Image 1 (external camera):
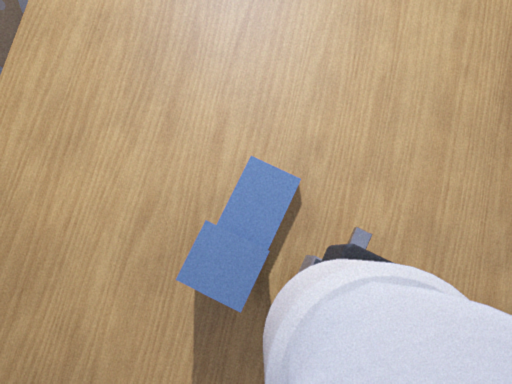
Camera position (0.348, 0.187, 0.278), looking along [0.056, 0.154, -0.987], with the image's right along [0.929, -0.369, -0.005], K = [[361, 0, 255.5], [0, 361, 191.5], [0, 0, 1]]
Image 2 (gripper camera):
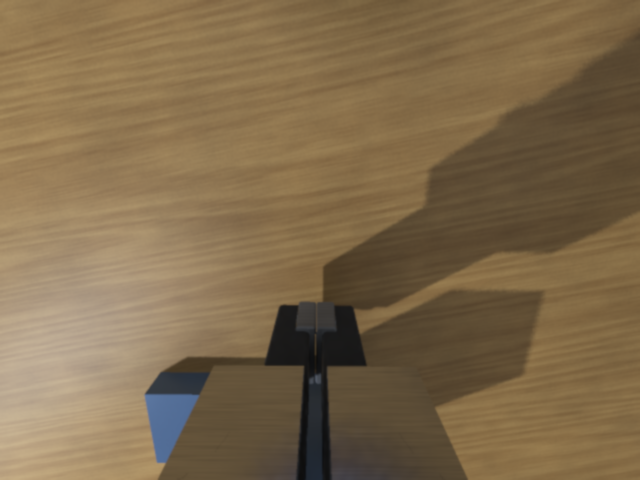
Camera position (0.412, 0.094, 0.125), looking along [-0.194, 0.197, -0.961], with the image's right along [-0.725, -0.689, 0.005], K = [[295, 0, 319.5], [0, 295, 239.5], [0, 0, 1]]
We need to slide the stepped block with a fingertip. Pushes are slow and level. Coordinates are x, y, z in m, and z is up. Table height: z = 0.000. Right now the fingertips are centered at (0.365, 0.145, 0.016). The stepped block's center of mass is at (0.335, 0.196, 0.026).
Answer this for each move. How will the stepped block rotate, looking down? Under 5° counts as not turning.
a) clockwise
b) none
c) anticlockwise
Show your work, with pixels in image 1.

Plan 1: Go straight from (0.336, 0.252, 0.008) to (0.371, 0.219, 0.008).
Center of mass: (236, 246)
Path: (211, 177) to (271, 201)
Looking along the push, its line passes 0.041 m left of the center of mass.
Pushing on the left turns it clockwise.
Answer: a
